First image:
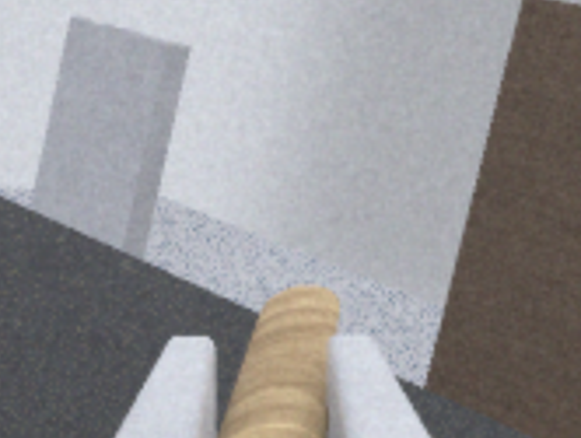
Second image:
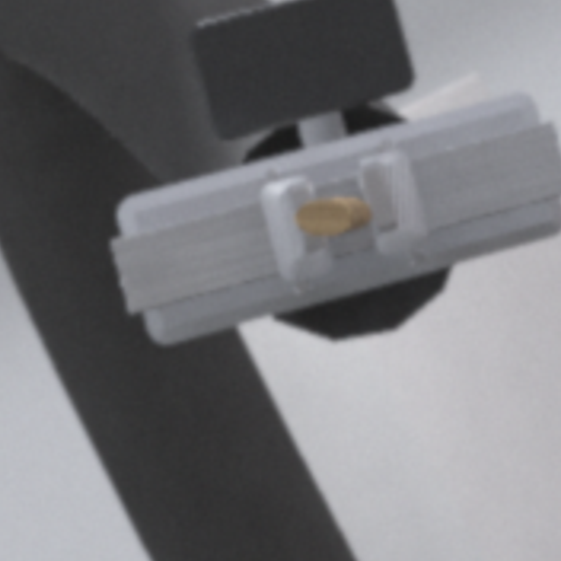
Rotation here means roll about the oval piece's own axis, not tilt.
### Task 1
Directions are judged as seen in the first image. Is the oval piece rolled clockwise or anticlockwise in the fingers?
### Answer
Anticlockwise
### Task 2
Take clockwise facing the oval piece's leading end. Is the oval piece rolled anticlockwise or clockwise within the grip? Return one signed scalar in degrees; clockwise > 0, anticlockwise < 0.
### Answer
17
